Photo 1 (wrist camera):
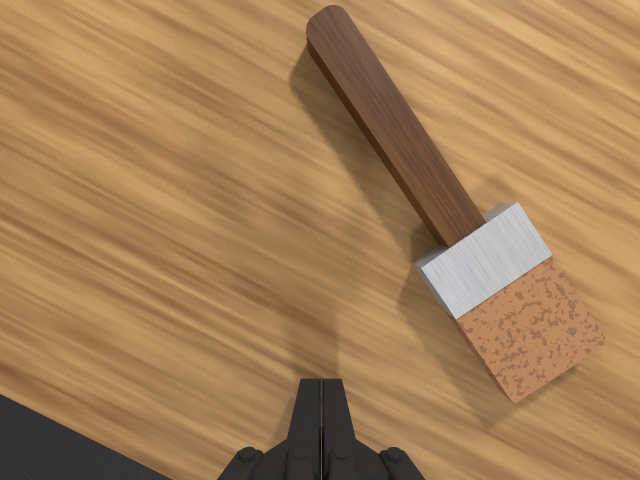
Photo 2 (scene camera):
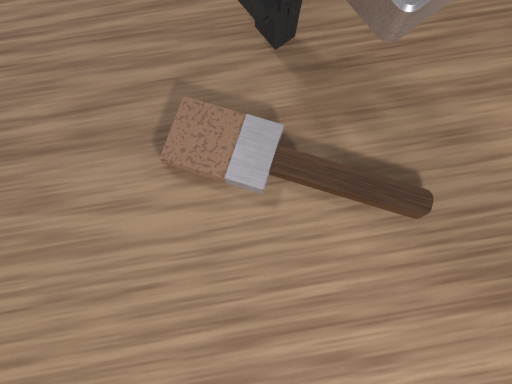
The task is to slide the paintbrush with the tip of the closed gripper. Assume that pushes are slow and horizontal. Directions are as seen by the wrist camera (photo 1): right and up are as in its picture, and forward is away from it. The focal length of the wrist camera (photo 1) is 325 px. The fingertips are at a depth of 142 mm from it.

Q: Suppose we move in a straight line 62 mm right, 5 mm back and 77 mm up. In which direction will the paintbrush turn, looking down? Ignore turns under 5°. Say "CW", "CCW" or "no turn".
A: no turn
